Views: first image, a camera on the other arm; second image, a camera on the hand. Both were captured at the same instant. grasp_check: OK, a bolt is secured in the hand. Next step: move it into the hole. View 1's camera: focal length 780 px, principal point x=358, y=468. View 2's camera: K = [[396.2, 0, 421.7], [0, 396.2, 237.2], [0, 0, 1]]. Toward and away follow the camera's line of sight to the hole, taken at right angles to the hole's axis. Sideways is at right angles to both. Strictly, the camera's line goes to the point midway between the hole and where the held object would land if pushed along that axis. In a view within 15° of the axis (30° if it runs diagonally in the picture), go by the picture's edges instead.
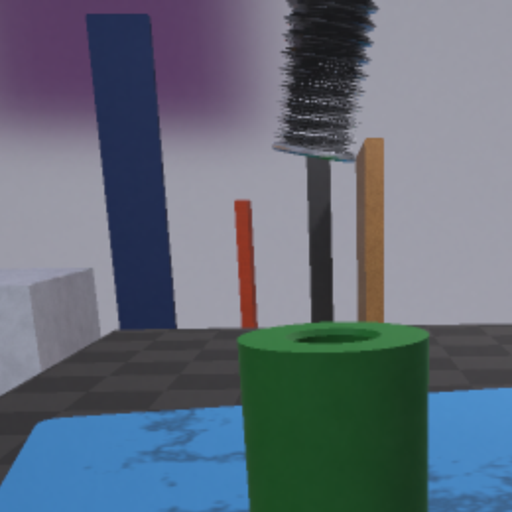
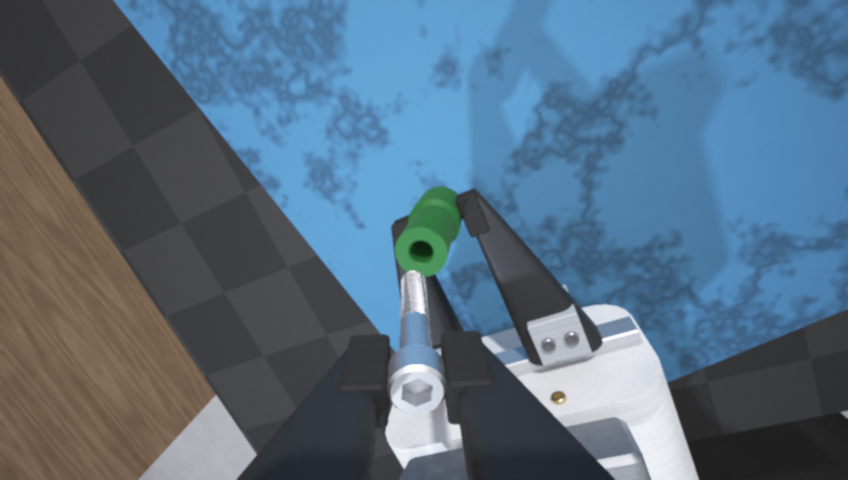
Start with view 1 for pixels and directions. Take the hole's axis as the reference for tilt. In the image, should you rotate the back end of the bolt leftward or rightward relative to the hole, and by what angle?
Leftward, 10°
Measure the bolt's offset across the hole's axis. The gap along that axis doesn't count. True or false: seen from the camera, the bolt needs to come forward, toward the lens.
False
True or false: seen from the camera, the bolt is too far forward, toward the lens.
True
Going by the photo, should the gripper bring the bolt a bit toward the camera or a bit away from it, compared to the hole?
A bit away from the camera, 2 mm.
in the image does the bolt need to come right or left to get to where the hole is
right
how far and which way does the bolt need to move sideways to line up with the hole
1 mm right
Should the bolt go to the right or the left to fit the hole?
It should go to the right.
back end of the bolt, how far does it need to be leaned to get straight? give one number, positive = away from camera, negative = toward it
+5°
